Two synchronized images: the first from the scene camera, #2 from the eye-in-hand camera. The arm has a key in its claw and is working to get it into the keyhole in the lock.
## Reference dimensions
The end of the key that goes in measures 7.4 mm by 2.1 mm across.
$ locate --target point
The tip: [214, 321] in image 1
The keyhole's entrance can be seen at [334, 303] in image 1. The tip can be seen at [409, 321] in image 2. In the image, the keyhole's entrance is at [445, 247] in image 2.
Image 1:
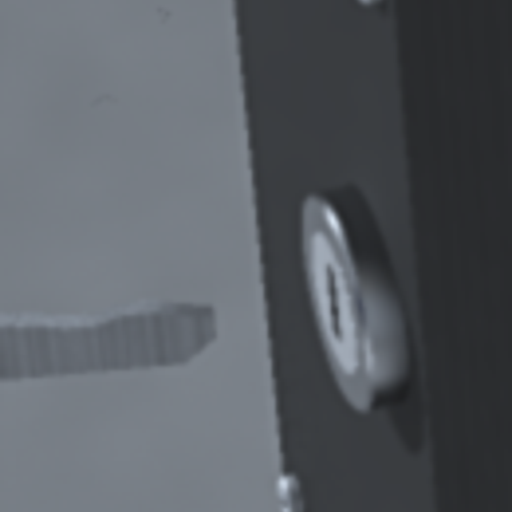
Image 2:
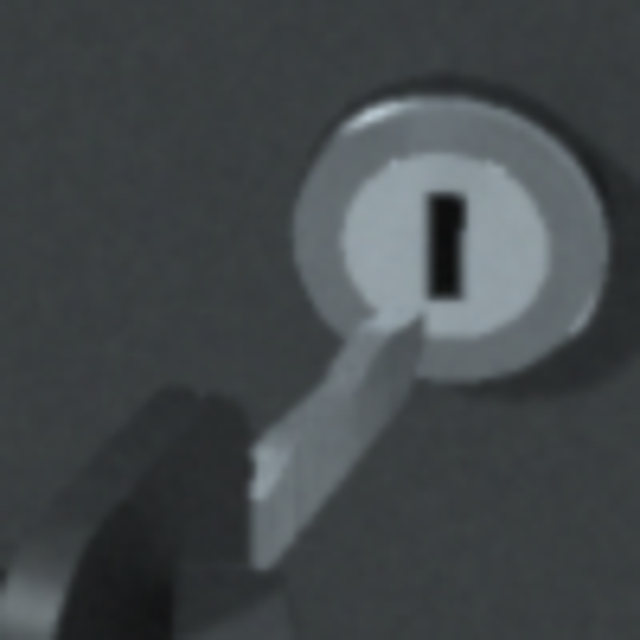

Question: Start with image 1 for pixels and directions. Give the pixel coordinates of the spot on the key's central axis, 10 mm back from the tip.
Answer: [103, 331]

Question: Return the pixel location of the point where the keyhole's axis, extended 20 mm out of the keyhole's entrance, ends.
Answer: [121, 353]

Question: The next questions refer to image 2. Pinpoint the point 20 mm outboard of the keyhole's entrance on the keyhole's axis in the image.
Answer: [402, 403]

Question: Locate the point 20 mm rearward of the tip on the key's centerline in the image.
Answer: [277, 479]

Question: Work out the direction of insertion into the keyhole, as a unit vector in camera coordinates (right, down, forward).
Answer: [0.18, -0.50, 0.85]

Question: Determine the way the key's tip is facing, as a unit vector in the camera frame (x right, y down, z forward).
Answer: [0.41, -0.46, 0.78]

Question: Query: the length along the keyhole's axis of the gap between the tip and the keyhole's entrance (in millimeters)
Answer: 11.1

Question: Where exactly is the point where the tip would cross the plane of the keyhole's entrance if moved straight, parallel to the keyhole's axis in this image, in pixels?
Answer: [433, 239]

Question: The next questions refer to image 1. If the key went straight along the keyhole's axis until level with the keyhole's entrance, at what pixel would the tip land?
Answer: [331, 294]

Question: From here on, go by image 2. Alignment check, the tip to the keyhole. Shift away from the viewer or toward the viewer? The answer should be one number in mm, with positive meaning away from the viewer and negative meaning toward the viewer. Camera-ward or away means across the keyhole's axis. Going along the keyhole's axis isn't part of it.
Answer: 0.3

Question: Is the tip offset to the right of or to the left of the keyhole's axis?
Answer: Left

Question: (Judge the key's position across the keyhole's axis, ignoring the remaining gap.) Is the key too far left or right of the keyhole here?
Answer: left

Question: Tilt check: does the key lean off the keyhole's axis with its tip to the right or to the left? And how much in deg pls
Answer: 13.7° right

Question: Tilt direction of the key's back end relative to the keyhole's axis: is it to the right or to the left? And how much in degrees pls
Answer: 13.7° left

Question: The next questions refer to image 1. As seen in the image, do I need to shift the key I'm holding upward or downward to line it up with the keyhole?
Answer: downward
